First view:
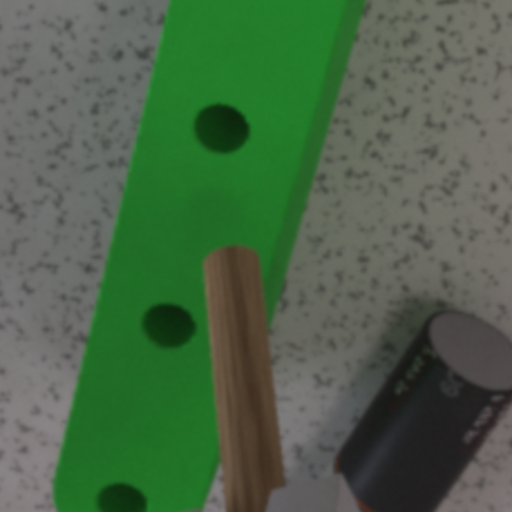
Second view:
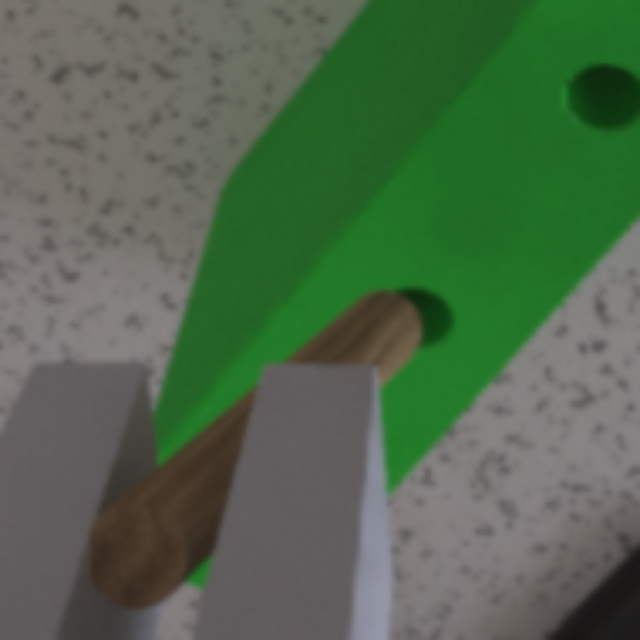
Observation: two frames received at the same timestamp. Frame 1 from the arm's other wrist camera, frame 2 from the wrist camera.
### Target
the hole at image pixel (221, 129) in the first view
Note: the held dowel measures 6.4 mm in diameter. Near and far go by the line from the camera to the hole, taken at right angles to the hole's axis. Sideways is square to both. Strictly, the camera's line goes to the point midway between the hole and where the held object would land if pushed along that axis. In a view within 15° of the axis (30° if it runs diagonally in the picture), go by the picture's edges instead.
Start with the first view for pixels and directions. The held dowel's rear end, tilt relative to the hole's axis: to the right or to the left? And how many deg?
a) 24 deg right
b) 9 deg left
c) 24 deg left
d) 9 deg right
a

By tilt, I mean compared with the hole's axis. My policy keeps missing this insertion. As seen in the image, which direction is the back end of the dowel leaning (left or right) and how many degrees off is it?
Right, 24 degrees

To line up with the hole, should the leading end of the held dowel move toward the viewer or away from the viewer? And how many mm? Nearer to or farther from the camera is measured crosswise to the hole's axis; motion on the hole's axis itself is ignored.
7.6 mm toward

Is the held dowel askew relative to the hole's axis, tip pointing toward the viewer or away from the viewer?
toward

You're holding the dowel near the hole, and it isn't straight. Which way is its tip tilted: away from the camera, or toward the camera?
toward

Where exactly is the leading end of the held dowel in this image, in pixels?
(231, 261)

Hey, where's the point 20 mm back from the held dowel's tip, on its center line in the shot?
(246, 410)

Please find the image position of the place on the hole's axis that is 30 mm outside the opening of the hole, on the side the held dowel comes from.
(154, 256)

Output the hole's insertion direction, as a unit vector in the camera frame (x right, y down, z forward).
[0.03, -0.38, 0.92]

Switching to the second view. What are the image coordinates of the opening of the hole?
(413, 319)

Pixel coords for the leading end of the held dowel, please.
(383, 329)

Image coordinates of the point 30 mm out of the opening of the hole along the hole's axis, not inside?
(365, 580)

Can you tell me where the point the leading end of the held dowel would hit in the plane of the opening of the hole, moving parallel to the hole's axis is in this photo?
(405, 221)

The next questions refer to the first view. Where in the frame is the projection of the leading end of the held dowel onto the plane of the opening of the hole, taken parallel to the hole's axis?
(256, 204)

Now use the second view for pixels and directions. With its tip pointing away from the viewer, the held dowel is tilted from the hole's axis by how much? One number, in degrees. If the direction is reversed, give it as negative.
26

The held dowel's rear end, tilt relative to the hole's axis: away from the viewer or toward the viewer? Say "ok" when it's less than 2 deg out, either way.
toward
